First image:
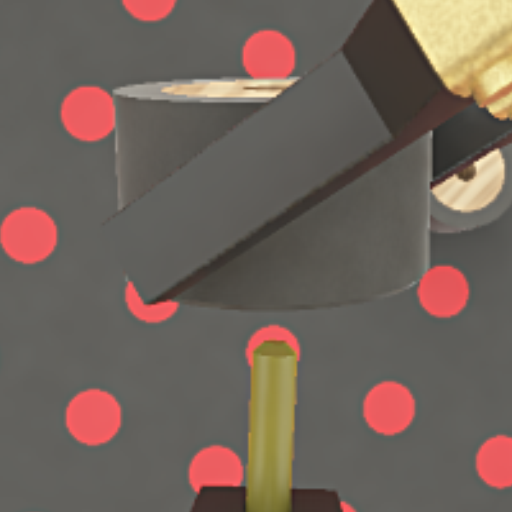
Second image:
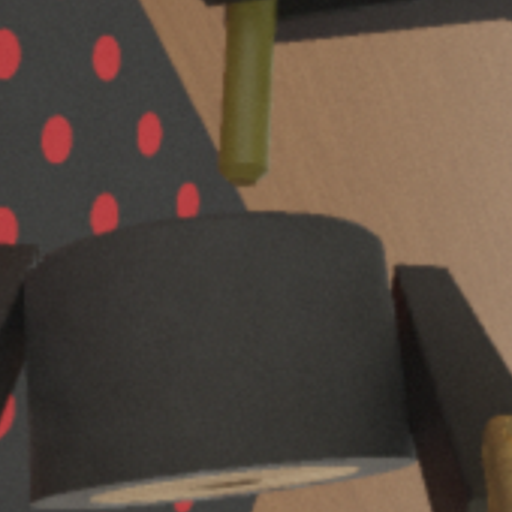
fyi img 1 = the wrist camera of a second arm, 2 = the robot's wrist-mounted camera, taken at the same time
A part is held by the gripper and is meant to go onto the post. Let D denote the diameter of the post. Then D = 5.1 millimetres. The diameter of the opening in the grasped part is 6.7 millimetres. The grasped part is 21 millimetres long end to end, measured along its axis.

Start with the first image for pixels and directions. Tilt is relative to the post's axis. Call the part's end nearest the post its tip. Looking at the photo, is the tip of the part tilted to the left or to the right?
To the right.
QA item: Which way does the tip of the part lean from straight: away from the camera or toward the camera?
The tip leans 8° away from the camera.
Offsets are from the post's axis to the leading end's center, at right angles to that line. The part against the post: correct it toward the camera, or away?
toward the camera
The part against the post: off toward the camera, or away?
away
